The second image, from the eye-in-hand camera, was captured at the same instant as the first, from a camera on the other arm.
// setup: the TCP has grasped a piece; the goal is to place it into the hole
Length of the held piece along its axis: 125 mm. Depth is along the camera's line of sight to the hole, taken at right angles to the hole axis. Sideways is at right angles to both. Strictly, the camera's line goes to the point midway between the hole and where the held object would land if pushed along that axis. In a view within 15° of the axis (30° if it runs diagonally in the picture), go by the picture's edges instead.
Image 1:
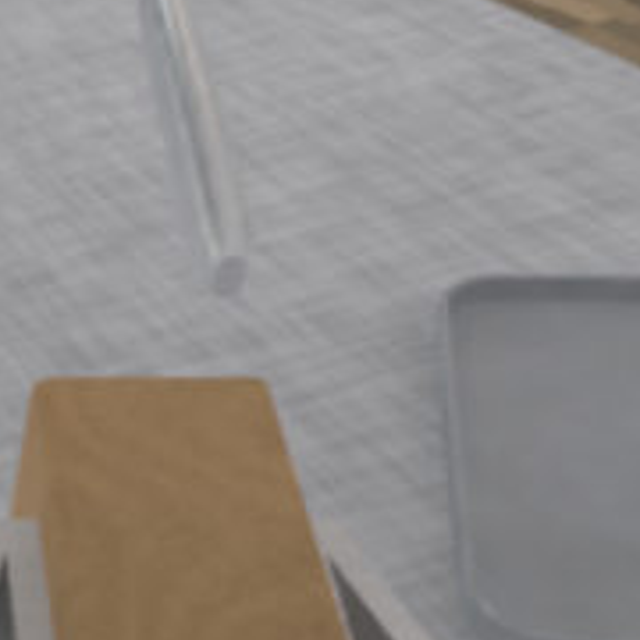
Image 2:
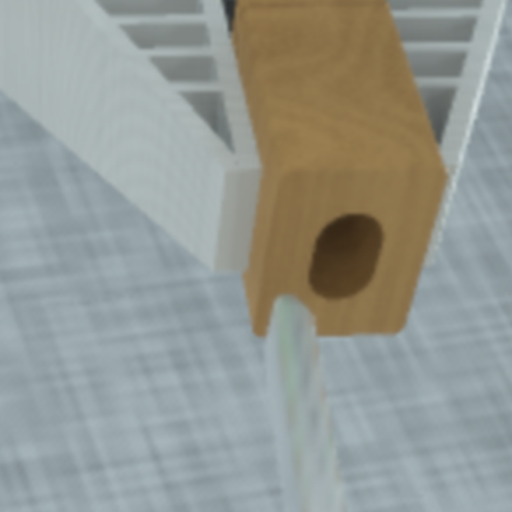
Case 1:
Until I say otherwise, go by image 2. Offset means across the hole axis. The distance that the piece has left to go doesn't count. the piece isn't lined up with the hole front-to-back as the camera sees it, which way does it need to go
back, away from the camera
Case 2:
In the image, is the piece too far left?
Yes
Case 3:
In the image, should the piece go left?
No
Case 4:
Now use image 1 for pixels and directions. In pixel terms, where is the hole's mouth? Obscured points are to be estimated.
(127, 474)
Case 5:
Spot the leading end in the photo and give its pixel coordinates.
(228, 277)
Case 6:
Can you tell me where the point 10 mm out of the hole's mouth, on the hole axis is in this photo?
(110, 394)
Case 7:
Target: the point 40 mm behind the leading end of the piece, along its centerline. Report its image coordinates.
(171, 42)
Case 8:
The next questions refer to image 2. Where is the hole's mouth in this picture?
(345, 257)
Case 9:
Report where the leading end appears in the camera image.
(284, 313)
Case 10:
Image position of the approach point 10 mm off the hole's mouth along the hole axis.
(359, 311)
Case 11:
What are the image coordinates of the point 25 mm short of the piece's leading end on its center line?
(309, 475)
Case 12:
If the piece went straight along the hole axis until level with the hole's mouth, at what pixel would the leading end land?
(262, 211)
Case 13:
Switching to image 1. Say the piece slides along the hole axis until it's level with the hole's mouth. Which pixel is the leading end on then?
(272, 421)
